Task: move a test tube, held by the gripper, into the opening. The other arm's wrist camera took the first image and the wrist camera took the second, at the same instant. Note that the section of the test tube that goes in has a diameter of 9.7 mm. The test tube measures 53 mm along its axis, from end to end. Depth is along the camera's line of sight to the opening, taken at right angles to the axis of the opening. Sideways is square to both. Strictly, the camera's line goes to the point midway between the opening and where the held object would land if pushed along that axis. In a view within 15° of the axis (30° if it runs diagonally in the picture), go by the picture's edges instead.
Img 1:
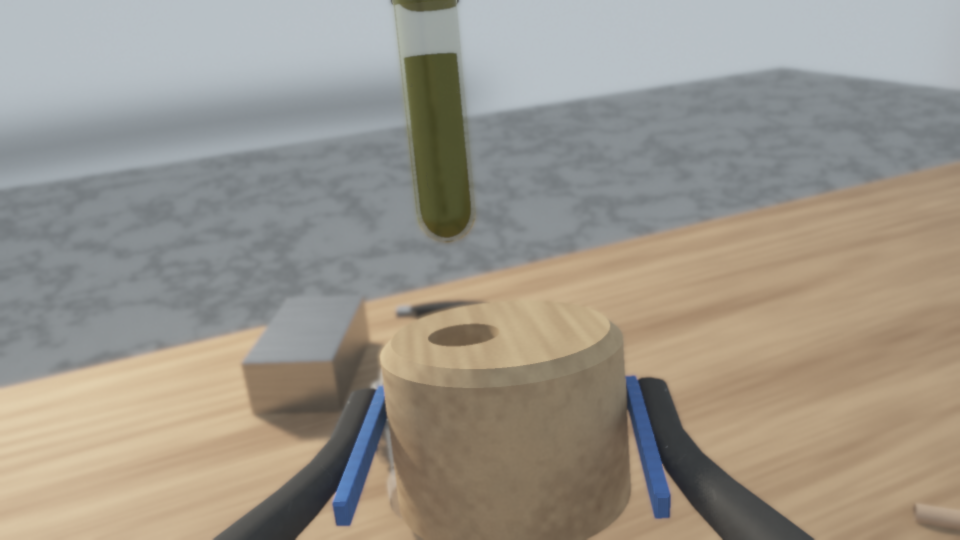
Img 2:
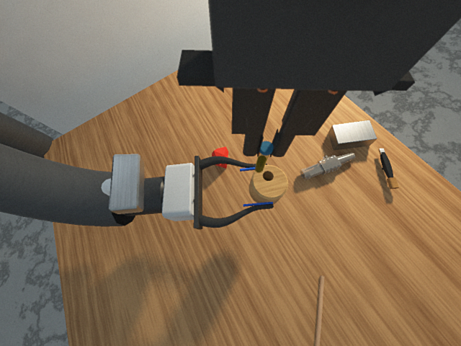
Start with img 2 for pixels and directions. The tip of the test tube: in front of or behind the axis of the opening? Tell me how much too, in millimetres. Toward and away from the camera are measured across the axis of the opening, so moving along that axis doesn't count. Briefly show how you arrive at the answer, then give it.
Img 2: leading end at [258, 170], opening at [268, 175]
Img 1: leading end at [449, 241], opening at [463, 334]
Let g be the gap along the axis, d the offset away from img 2's camera, and s the offset to the right in img 2
s ≈ -13.2 mm
In img 2 it looks 0.4 mm out along the axis: 0.42 g + 0.9 d + 0.06 s = 0.4
In img 1 it looks 15.2 mm out along the axis: 0.95 g + 0.18 d + 0.24 s = 15.2
Solving: g = 20.9 mm, d = -8.4 mm
Final answer: 8.4 mm in front
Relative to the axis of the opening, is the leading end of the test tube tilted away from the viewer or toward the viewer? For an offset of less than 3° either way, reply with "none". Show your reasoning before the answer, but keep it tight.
If it were straight, the test tube would be seen about 25° from end-on
It's seen about 25° from end-on
Its tail end leans 25 - 25 = 0°
Final answer: none
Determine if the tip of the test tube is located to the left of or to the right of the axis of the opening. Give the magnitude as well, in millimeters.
13.2 mm left
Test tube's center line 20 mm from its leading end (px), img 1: [436, 116]
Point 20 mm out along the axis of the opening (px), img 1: [453, 230]
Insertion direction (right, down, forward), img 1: [0.09, 0.97, 0.22]
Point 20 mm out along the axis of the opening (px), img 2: [271, 169]
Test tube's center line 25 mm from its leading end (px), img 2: [261, 160]
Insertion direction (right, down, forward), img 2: [-0.01, 0.41, 0.91]
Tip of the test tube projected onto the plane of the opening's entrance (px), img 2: [255, 177]
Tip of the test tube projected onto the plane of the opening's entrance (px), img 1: [461, 362]
